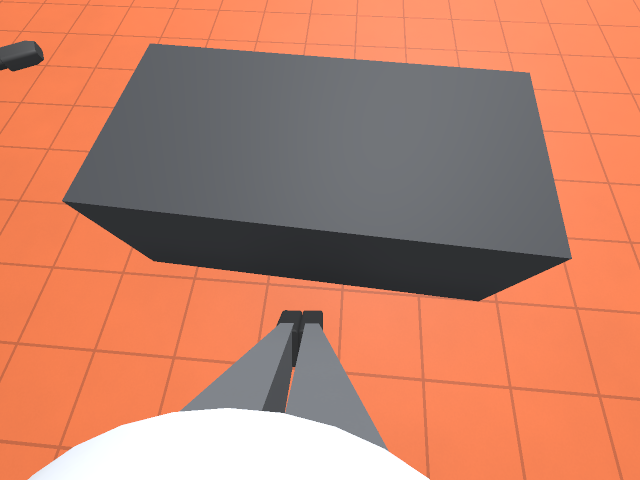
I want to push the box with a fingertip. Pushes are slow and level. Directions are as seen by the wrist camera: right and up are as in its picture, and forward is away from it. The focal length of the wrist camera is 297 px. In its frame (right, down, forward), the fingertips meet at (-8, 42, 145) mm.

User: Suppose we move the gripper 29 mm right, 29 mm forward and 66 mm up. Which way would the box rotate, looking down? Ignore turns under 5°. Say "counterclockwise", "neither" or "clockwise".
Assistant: counterclockwise

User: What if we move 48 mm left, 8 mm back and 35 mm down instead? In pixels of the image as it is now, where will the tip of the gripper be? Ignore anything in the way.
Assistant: (195, 407)

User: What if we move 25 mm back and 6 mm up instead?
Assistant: (298, 328)
